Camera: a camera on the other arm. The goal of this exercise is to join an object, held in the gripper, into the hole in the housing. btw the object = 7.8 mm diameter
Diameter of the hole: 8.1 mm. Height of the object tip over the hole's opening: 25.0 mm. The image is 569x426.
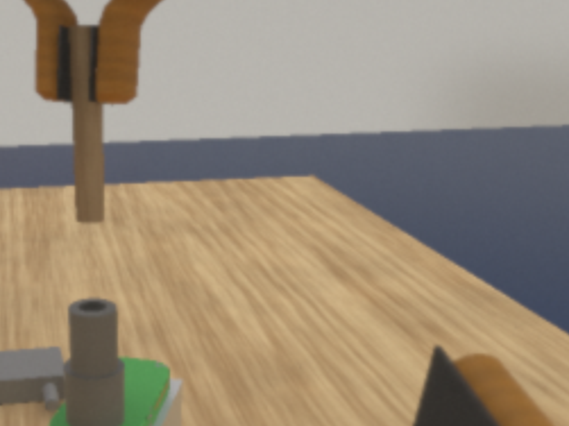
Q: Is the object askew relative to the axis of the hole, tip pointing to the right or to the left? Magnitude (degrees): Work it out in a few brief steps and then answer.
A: Tip at (90, 219)
30 mm back along its center line: (87, 102)
If it were straight, that would be at (87, 102)
The difference has a component of 0.0 px to the right
At about 3.98 px/mm, that's 0.0 / 3.98 = 0.0 mm
Its tail end leans asin(0.0 / 30) = 0° that way
Final answer: 0°
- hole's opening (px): (92, 306)
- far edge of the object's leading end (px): (90, 215)
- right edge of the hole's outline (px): (106, 306)
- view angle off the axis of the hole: 68°
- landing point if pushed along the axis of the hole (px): (92, 306)
